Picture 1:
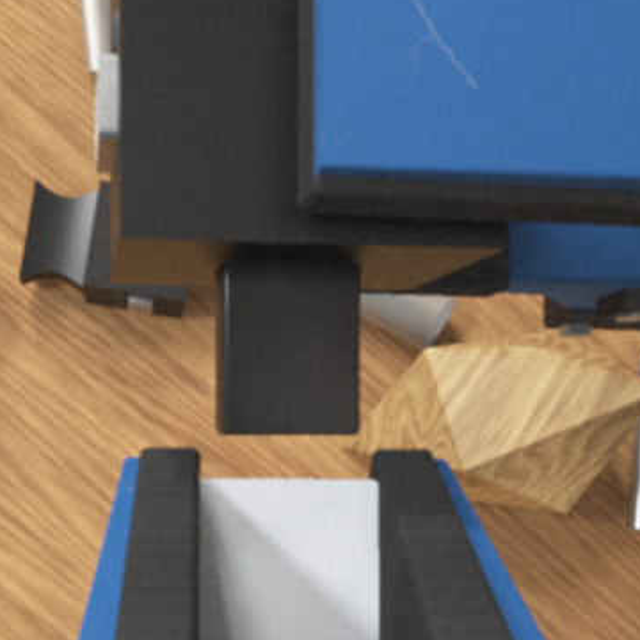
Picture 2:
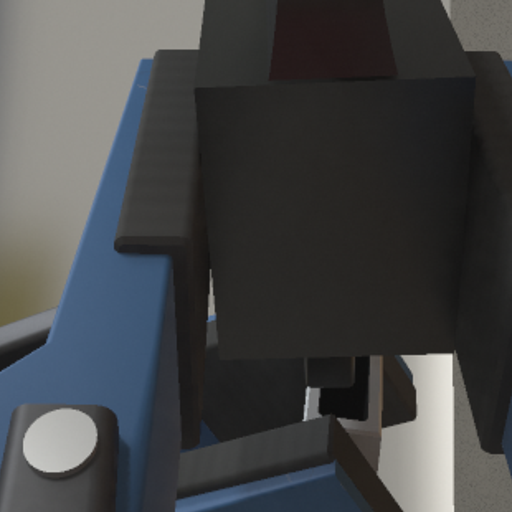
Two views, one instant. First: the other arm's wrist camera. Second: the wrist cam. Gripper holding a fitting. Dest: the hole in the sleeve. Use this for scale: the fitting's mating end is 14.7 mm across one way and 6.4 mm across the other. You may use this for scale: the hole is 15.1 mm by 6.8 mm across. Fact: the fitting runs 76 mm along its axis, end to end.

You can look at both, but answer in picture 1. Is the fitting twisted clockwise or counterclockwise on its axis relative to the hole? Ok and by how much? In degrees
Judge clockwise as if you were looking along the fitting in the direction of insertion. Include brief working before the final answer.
Across its tip, its midline runs from (222, 435) to (349, 435)
Matched to the hole, that would run from (221, 435) to (351, 435)
So it's rolled about 8° counterclockwise
Answer: Counterclockwise, 8 deg
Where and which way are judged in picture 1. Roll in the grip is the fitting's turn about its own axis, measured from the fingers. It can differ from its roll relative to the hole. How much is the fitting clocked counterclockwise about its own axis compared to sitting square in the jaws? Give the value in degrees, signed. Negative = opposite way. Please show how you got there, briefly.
Across its tip, its midline runs from (222, 435) to (349, 435)
Square in the fingers, that would run from (222, 435) to (349, 435)
So it's rolled about 0°
Answer: 0
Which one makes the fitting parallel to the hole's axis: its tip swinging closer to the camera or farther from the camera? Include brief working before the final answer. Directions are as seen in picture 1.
Tip at (286, 435)
30 mm back along its center line: (286, 156)
If it were straight, that would be at (286, 161)
The difference has a component of 5.5 px closer to the camera
At about 3.22 px/mm, that's 5.5 / 3.22 = 1.7 mm
Its back end leans asin(1.7 / 30) = 3° that way, so its tip points farther from the camera
Answer: Closer
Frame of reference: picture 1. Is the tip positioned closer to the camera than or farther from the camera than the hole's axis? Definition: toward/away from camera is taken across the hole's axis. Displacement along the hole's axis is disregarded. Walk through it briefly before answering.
Picture 1: tip at (286, 435), hole at (284, 479)
Picture 2: tip at (326, 347), hole at (345, 374)
Let g be the gap along the axis, d the offset away from picture 1's camera, and s the offset to the right in picture 1
s ≈ 0.2 mm
In picture 1 it looks 4.8 mm out along the axis: 1.0 g - 0.01 d = 4.8
In picture 2 it looks -3.0 mm across the axis (right is positive): 1.0 d - 0.07 s = -3.0
Solving: g = 4.8 mm, d = -3.0 mm
Answer: Closer
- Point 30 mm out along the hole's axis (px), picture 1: (285, 212)
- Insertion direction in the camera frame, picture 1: [-0.01, 1.00, -0.04]
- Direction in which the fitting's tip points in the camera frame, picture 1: [0.00, 1.00, 0.01]
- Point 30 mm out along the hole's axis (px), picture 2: (358, 206)
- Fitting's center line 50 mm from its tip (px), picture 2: (321, 27)
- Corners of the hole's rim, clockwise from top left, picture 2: (325, 331), (370, 337), (368, 422), (317, 415)
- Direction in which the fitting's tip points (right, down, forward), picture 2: [0.06, 0.89, 0.46]
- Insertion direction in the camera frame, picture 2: [0.01, 0.88, 0.47]
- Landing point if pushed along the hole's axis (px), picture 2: (324, 371)
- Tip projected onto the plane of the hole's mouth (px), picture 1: (286, 479)
